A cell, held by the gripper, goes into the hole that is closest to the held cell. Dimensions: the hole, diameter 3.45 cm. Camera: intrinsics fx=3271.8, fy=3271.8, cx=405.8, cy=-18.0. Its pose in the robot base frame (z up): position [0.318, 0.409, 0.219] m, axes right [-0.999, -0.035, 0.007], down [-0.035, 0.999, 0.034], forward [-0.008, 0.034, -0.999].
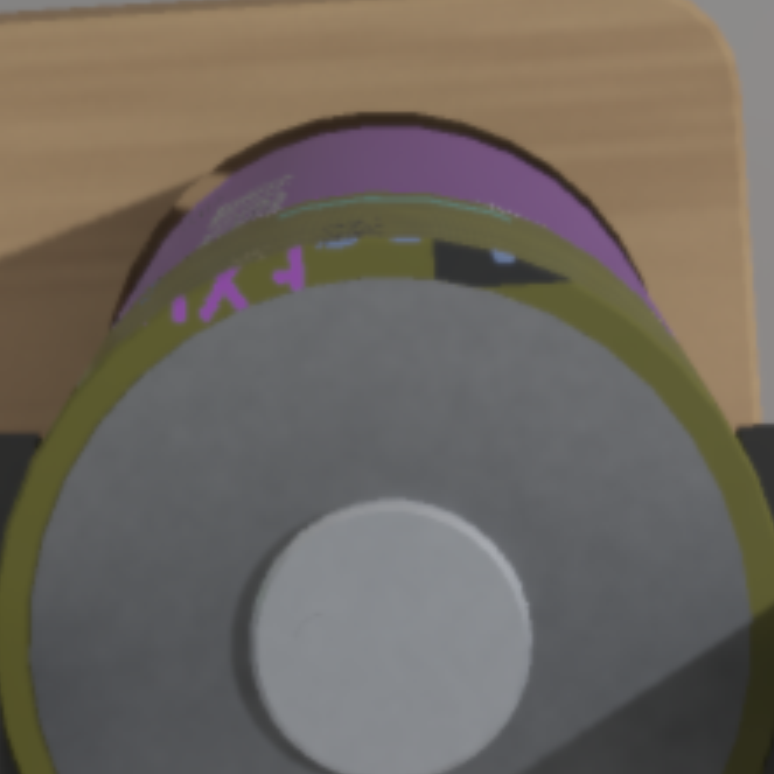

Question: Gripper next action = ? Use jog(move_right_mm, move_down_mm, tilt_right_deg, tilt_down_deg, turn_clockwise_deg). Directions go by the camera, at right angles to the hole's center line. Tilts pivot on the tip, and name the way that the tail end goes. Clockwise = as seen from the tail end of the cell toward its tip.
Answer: jog(-0.3, 0.1, 0, 0, 0)
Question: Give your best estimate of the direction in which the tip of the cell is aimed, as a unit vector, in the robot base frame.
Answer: [0.00, 0.00, -1.00]
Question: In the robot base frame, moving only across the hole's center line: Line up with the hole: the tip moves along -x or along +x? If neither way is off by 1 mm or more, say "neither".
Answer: neither
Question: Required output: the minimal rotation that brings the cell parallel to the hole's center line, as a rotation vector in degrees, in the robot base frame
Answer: [0, 0, 0]
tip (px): x=388, y=401
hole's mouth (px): x=384, y=393
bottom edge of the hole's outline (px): x=384, y=672
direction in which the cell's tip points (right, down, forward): [-0.01, -0.03, 1.00]
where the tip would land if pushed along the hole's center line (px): x=388, y=391
